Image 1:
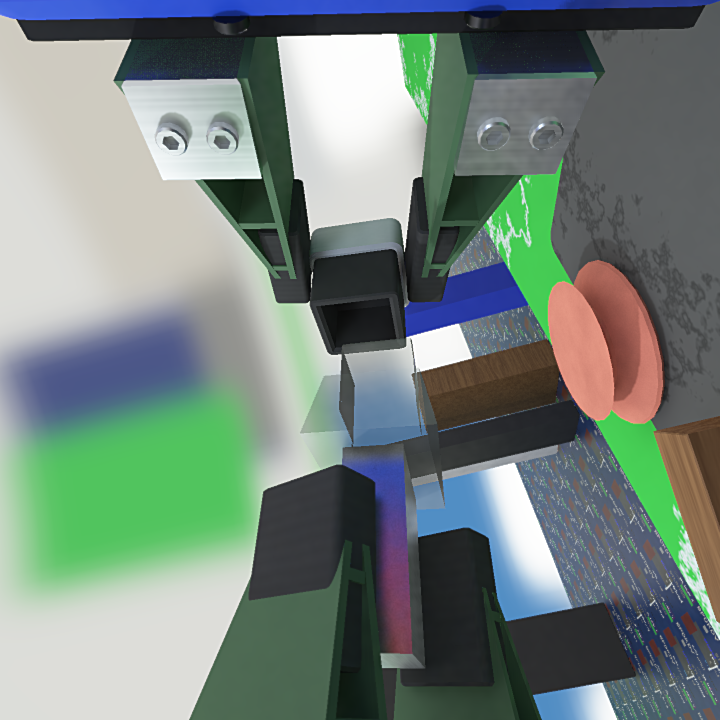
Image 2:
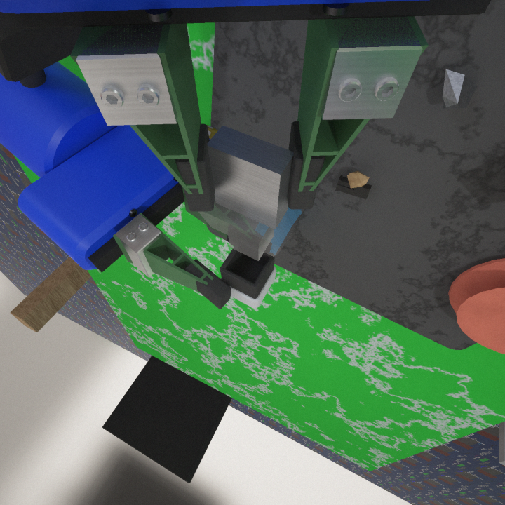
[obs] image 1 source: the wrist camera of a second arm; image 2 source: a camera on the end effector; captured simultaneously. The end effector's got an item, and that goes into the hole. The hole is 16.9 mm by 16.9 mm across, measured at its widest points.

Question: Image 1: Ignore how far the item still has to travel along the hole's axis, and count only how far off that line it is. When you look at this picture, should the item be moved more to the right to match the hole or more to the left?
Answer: left
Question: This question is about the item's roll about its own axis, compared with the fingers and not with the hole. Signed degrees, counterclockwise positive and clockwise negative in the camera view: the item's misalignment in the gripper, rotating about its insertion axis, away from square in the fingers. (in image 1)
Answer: -30°
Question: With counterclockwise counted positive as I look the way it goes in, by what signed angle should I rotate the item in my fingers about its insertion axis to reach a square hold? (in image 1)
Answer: 30°
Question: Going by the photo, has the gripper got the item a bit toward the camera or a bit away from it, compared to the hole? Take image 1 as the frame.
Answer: A bit toward the camera, 1.2 mm.
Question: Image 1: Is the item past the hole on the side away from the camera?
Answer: No
